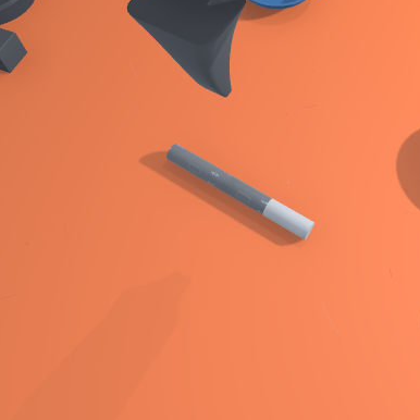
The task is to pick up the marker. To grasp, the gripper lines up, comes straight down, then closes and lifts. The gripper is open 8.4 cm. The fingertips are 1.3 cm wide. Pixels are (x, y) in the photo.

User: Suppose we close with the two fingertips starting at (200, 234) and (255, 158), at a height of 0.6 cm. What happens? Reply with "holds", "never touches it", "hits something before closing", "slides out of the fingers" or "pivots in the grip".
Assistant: holds
